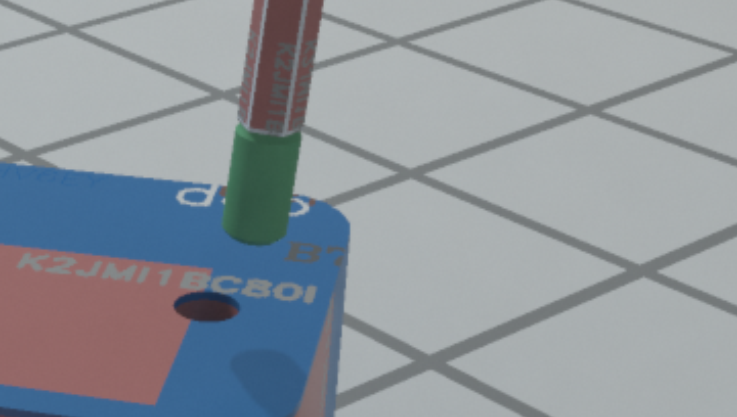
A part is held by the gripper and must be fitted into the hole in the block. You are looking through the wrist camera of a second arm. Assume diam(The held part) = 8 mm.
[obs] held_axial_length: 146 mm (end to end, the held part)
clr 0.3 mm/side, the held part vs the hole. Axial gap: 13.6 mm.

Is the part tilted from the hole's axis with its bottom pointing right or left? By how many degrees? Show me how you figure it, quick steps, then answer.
Bottom at [253, 235]
20 mm back along its center line: [276, 82]
If it were straight, that would be at [262, 82]
The difference has a component of 14.1 px right
At about 8.59 px/mm, that's 14.1 / 8.59 = 1.6 mm
Its top leans asin(1.6 / 20) = 5° that way, so its bottom points left
Final answer: Left, 5 degrees
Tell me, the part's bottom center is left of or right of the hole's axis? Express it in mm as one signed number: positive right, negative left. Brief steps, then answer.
Bottom at [253, 235], hole at [206, 306]
Gap along the axis ≈ 13.6 mm
Pushed straight in, it lands at [247, 332]
Its miss has a component of 41.7 px right
Scale that way ≈ 7.91 px/mm
Offset = 41.7 / 7.91 = 5.3 mm
Final answer: 5.3
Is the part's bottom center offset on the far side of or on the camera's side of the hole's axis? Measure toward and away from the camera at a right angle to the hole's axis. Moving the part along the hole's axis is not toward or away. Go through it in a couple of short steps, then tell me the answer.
Bottom at [253, 235], hole at [206, 306]
Gap along the axis ≈ 13.6 mm
Pushed straight in, it lands at [247, 332]
Its miss has a component of 24.1 px towards the camera
Scale that way ≈ 3.65 px/mm
Offset = 24.1 / 3.65 = 6.6 mm
Final answer: Camera's side
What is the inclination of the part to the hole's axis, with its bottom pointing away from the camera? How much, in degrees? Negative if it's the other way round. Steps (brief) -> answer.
If it were straight, the part would be seen about 65° from end-on
It's seen about 66° from end-on
Its top leans 66 - 65 = 1° away from the camera, so its bottom points towards the camera
Final answer: -1
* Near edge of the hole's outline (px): [205, 322]
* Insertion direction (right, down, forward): [0.02, 0.88, 0.47]
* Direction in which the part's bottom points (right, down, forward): [-0.06, 0.88, 0.47]
